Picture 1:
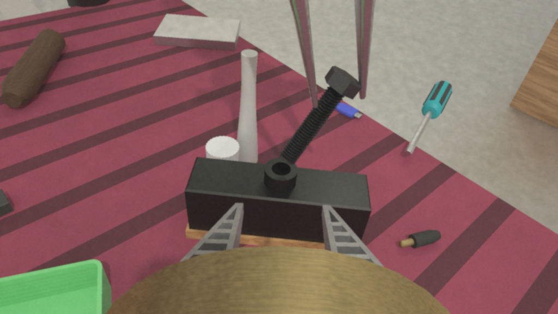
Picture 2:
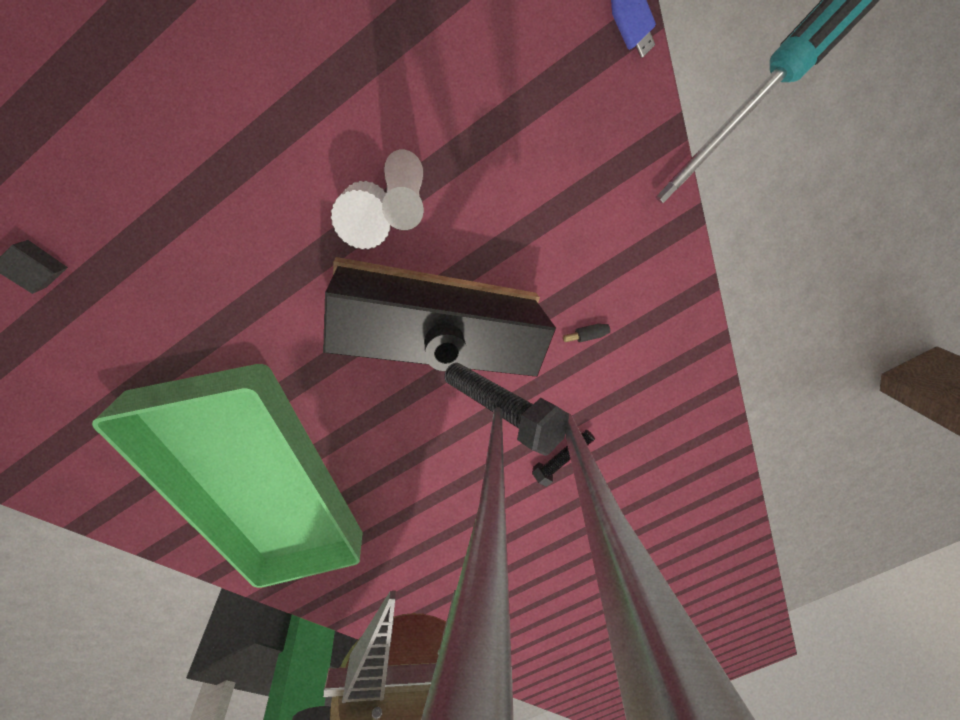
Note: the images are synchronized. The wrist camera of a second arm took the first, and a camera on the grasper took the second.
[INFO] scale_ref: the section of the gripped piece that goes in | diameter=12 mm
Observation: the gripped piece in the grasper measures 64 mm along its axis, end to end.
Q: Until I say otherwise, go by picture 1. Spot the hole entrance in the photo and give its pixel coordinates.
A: [281, 168]
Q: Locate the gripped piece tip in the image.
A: [287, 158]
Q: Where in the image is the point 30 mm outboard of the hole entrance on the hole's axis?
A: [285, 133]
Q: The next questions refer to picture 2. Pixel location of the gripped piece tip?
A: [453, 373]
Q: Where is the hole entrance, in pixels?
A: [446, 353]
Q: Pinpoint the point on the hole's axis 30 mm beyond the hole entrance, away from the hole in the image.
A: [452, 387]
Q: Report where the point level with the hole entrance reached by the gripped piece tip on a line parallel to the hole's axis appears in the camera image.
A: [450, 359]
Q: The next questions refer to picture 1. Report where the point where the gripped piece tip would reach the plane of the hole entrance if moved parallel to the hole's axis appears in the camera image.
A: [285, 172]
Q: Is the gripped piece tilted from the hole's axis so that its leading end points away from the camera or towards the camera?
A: towards
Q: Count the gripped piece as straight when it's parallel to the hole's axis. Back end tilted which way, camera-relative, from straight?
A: Away from the camera.
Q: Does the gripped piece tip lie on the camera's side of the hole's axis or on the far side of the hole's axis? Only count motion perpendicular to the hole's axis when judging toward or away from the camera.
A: camera's side
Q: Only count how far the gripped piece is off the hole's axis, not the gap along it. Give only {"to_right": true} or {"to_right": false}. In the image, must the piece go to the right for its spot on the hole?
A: {"to_right": false}
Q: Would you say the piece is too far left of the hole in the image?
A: No
